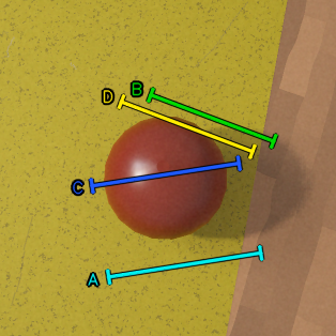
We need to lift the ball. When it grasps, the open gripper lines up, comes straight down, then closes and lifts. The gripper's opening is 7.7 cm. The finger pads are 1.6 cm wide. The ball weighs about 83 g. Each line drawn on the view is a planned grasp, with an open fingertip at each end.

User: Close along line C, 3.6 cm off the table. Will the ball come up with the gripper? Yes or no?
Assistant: Yes
